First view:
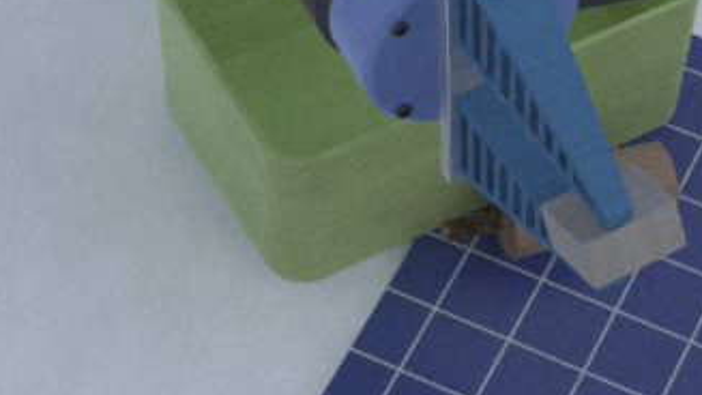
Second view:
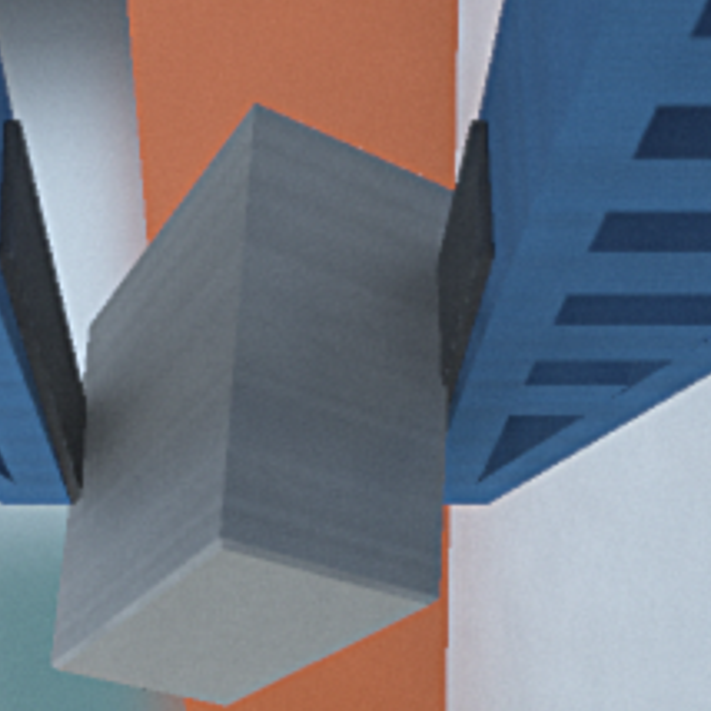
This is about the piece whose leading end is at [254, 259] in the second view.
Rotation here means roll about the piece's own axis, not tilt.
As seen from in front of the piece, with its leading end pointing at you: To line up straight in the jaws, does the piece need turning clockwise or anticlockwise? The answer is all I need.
clockwise

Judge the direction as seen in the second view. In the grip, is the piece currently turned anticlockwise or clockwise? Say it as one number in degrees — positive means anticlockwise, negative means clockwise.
-27

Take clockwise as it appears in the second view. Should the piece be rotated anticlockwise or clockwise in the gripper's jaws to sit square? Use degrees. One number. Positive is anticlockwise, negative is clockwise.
+27
